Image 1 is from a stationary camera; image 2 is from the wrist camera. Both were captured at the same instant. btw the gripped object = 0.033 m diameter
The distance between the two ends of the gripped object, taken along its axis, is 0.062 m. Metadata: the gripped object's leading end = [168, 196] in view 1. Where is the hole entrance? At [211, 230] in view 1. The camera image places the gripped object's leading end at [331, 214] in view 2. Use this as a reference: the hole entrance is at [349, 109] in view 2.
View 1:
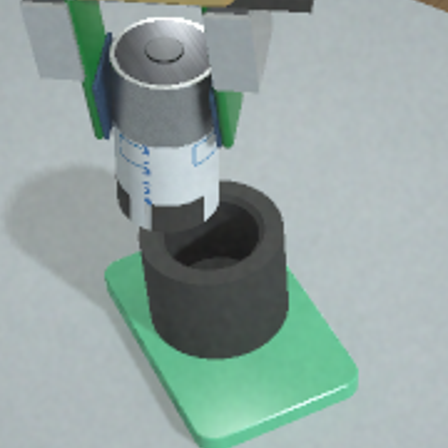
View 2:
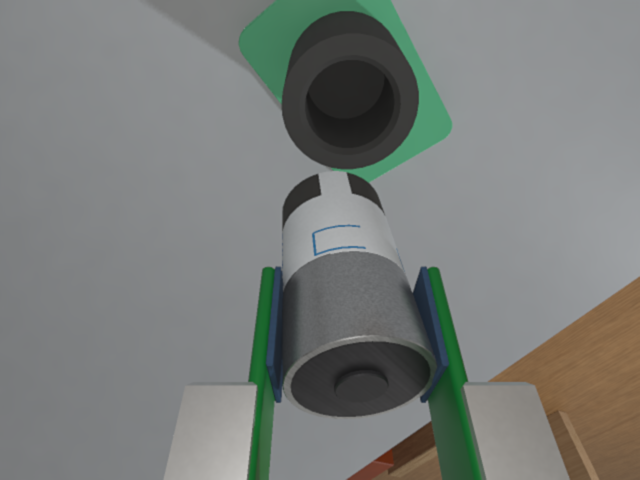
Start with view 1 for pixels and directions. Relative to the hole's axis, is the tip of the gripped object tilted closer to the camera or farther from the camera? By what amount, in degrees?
1° farther
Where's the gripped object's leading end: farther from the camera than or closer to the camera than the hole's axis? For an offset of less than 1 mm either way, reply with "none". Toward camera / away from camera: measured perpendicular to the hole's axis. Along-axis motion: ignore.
Closer
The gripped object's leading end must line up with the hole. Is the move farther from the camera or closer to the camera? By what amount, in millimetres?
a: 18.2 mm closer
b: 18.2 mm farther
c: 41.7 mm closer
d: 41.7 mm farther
b
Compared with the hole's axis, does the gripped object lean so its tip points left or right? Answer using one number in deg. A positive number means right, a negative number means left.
-4
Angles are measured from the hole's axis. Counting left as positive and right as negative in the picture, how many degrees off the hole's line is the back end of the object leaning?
-4°
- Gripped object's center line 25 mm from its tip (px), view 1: [167, 140]
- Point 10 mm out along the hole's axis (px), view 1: [208, 210]
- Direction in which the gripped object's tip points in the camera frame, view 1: [-0.02, 0.66, 0.75]
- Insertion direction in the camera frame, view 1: [0.06, 0.67, 0.74]
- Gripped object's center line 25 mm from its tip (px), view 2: [340, 266]
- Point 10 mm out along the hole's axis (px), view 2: [351, 120]
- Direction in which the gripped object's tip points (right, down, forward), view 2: [-0.08, -0.64, 0.76]
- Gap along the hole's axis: 36.8 mm
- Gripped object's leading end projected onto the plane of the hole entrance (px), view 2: [329, 160]
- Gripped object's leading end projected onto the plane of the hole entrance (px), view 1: [178, 273]
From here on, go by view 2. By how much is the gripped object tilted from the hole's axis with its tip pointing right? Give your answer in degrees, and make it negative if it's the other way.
-4
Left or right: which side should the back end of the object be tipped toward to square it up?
Left
